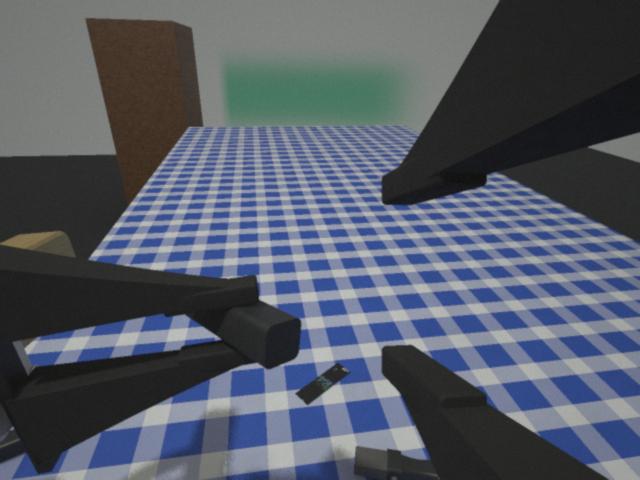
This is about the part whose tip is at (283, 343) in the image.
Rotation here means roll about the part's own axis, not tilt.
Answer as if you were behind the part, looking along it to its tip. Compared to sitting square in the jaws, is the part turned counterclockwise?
yes
